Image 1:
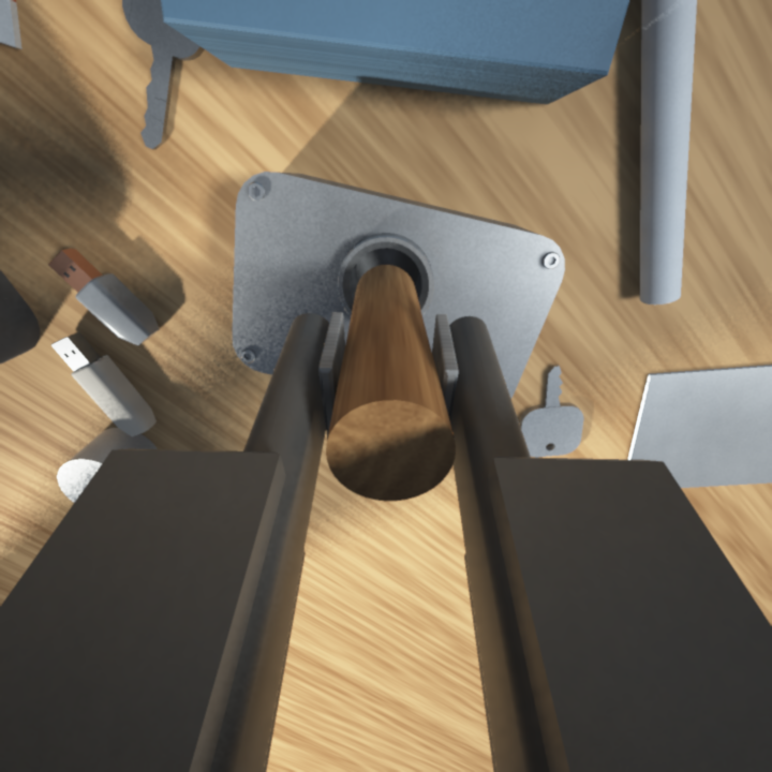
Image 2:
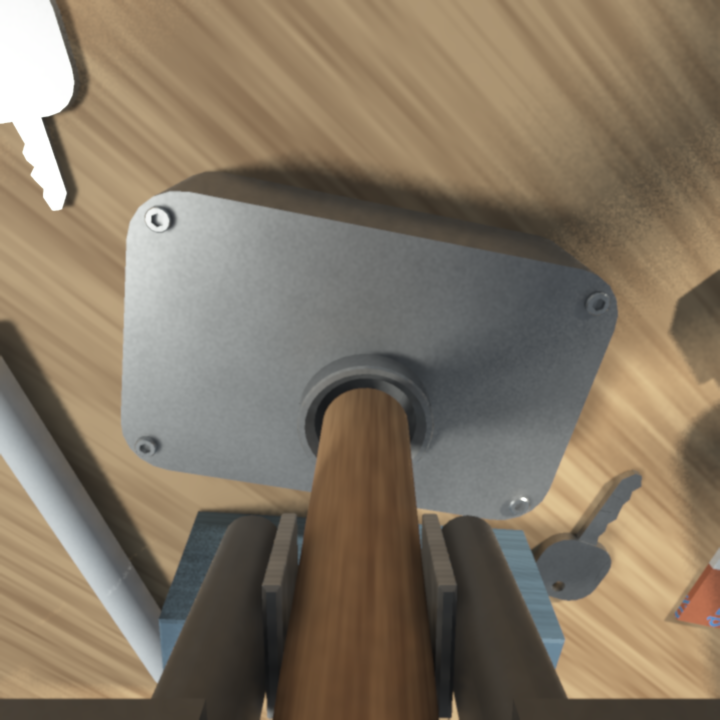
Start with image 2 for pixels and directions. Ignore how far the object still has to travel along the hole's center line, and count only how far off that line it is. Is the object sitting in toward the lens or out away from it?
in

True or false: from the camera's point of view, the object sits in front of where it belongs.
True

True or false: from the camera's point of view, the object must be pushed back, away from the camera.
True

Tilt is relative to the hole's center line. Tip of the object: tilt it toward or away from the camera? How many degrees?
Toward, 2°

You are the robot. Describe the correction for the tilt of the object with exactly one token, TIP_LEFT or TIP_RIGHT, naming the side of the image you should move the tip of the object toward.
TIP_LEFT
